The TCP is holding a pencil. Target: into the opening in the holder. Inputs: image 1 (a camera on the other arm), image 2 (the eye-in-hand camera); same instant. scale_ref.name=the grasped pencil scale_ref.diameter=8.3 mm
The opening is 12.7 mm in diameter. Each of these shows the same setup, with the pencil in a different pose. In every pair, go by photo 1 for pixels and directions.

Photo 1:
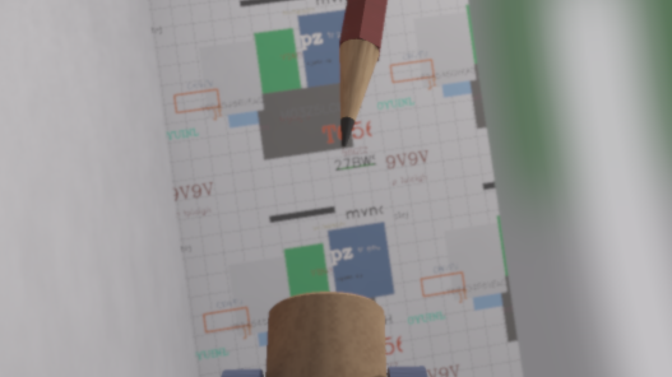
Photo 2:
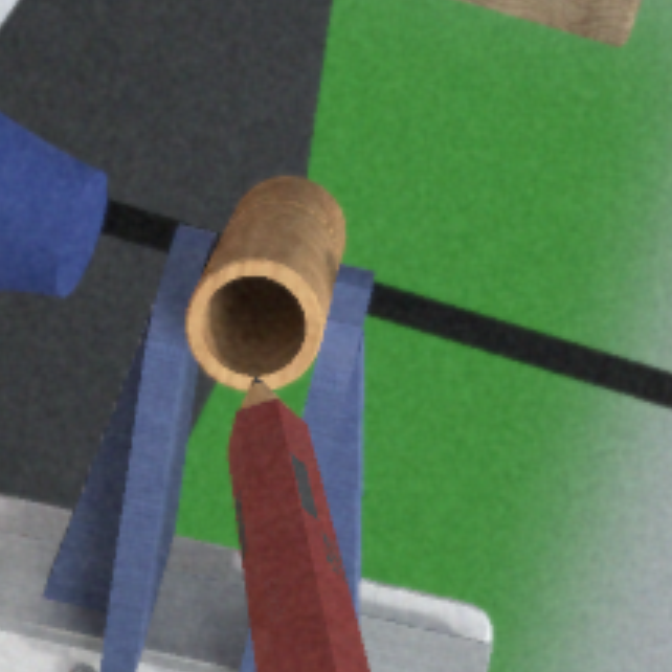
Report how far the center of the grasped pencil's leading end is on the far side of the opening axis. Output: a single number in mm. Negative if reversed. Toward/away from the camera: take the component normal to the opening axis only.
2.1
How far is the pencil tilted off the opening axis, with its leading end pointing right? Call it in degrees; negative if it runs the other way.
-8
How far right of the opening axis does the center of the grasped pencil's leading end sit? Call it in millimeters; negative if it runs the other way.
2.6
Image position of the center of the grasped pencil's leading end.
[343, 145]
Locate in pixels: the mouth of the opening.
[326, 312]

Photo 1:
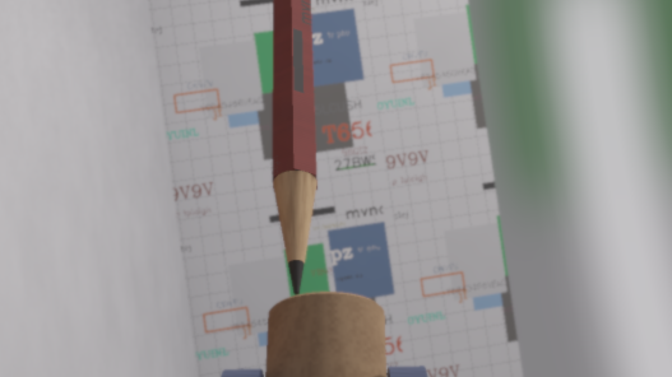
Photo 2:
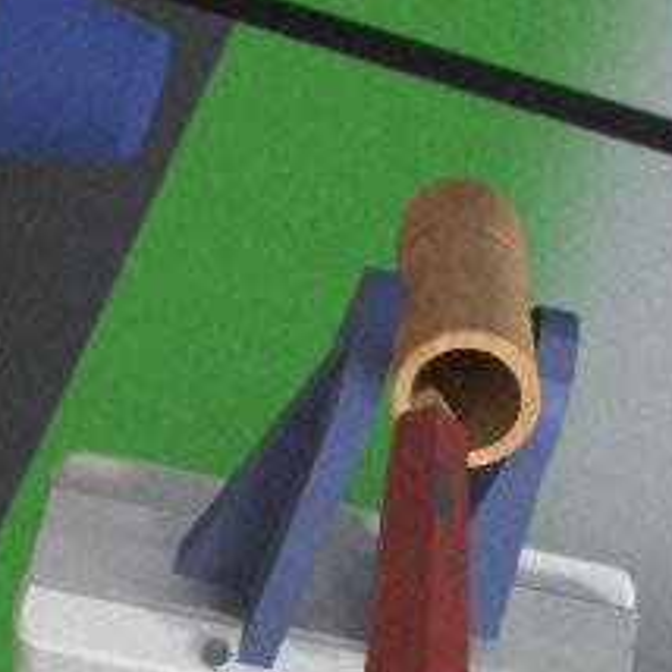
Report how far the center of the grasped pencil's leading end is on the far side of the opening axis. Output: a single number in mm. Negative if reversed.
2.5
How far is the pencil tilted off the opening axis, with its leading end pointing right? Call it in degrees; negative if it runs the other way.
2
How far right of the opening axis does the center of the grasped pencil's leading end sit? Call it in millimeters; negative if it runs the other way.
-4.4
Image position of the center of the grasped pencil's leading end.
[296, 293]
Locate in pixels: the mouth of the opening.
[326, 312]

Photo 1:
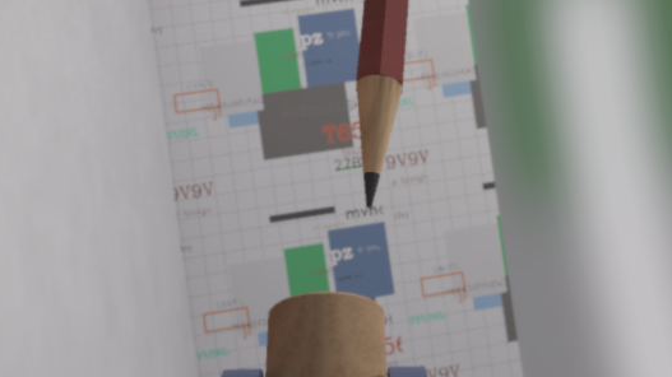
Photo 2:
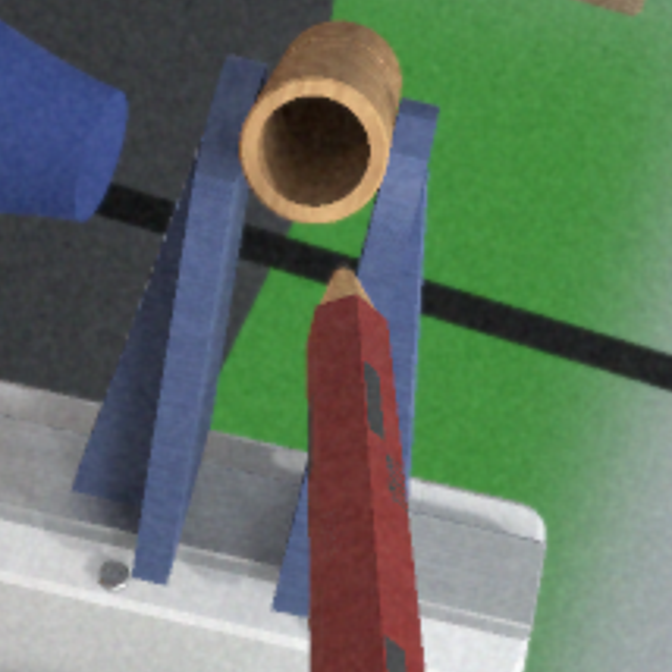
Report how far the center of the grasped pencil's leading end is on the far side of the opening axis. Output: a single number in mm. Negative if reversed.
-8.8
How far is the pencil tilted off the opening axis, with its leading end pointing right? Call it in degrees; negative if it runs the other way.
-6
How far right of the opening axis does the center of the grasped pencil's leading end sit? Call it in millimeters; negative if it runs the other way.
6.2
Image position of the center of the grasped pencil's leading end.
[368, 206]
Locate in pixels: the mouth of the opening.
[326, 312]

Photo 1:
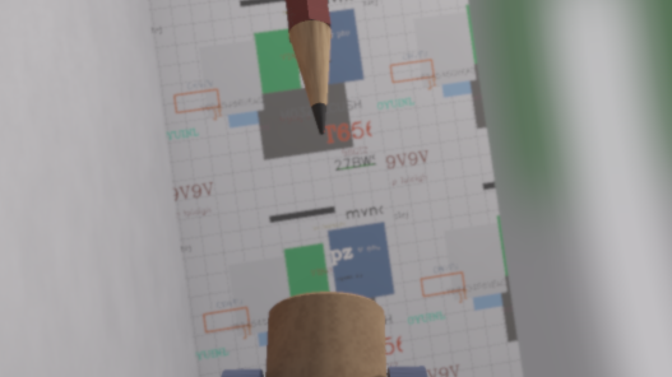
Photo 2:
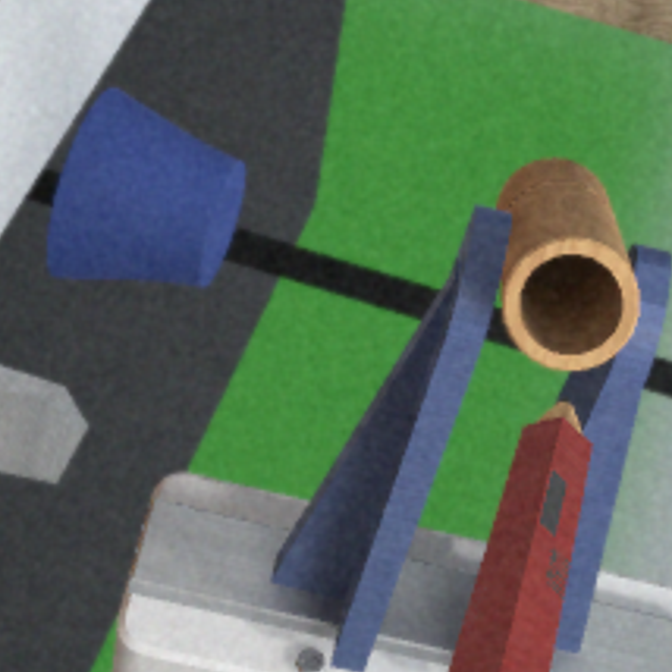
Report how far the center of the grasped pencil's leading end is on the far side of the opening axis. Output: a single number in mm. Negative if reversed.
-4.2
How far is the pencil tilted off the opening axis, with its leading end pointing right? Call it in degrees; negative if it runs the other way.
7
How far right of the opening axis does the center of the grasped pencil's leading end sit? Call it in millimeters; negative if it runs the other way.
-1.0
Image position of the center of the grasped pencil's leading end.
[322, 133]
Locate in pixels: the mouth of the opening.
[326, 312]
